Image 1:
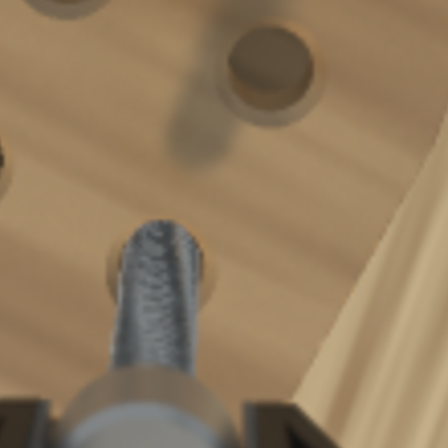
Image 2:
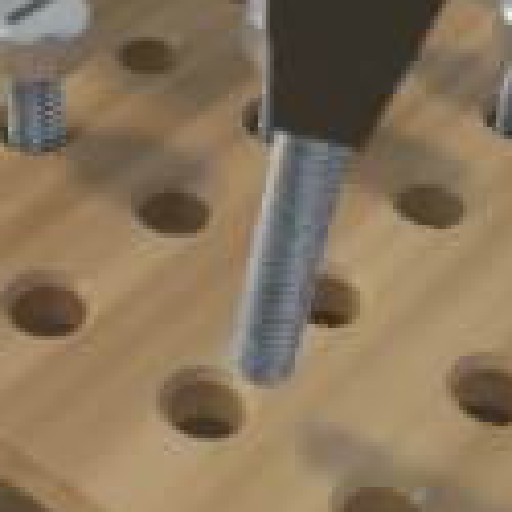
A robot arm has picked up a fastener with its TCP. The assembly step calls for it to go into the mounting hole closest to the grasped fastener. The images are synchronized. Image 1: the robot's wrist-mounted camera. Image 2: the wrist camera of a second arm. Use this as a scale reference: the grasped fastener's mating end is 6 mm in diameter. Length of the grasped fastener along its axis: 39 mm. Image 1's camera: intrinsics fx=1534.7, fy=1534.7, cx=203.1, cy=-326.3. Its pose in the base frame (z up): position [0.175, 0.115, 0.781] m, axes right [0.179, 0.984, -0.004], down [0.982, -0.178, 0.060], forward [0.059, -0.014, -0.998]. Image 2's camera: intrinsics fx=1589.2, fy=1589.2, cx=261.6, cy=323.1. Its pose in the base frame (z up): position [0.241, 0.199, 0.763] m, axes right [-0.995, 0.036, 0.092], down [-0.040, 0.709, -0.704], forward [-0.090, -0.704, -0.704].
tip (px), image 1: x=161, y=253
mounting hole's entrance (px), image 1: x=161, y=271
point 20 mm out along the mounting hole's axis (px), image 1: x=152, y=396
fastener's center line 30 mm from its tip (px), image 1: x=147, y=435
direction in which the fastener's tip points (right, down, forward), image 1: [0.00, 0.01, 1.00]
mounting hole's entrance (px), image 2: x=208, y=402
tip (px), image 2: x=261, y=363
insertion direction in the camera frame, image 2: [-0.09, 0.70, 0.70]
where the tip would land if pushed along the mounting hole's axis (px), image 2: x=254, y=411
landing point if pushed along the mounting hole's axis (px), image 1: x=163, y=220
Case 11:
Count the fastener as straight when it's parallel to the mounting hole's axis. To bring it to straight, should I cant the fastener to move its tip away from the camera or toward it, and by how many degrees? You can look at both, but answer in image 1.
Tip toward the camera, 4°
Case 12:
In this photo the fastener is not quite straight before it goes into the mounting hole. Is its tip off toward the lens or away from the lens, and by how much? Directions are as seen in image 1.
Away from the lens, 4°
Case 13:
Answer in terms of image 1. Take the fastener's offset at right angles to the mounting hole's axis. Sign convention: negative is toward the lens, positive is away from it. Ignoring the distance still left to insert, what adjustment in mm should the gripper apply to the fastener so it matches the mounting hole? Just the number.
4.4
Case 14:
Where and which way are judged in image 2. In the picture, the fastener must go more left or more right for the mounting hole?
More left
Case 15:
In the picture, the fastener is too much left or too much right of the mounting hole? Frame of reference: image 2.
Too much right
